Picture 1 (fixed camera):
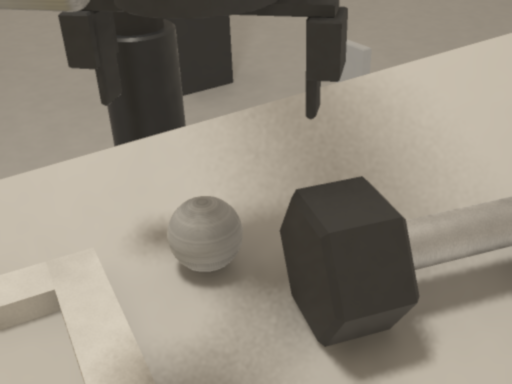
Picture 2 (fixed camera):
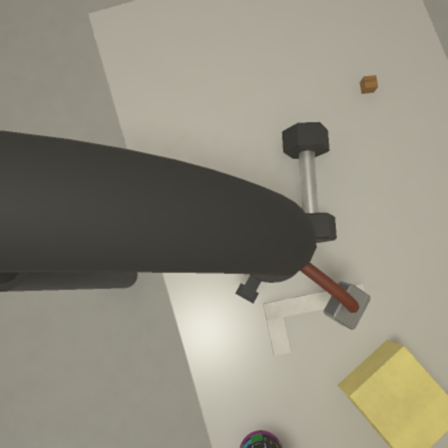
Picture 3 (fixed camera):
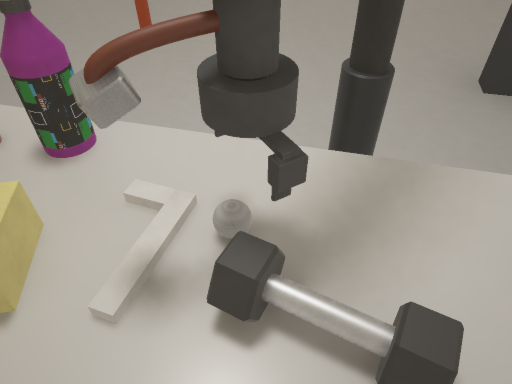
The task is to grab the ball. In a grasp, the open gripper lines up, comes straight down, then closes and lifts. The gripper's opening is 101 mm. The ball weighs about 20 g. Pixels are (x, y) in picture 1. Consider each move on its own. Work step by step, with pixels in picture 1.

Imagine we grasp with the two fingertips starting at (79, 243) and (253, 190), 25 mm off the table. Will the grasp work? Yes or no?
Way in: clear.
The fingers overlap it by 13 mm from their tips.
They meet a corner or a slope.
That's too steep for friction to hold.
Answer: No

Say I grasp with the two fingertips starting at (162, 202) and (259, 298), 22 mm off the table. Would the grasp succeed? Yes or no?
Way in: clear.
The fingers overlap it by 18 mm from their tips.
Width at the pads: 39 mm
Once gripped, the pads press on it about 10° from head-on.
Weight: about 20 g
Center of mass: (205, 233), 6 mm horizontally from the middle of where it's gripped
The pads can hold that.
Answer: Yes

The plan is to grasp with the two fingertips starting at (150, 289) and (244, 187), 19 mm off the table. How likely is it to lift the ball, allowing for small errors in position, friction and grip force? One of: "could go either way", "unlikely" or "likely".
Way in: clear.
The fingers overlap it by 21 mm from their tips.
Width at the pads: 39 mm
Once gripped, the pads press on it head-on.
Weight: about 20 g
Center of mass: (205, 233), 2 mm horizontally from the middle of where it's gripped
The pads can hold that.
Answer: likely

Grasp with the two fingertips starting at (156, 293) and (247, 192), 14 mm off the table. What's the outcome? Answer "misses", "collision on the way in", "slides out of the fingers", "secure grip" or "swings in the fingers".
Way in: clear.
The fingers overlap it by 26 mm from their tips.
Width at the pads: 40 mm
Once gripped, the pads press on it head-on.
Weight: about 20 g
Center of mass: (205, 233), 2 mm horizontally from the middle of where it's gripped
The pads can hold that.
Answer: secure grip
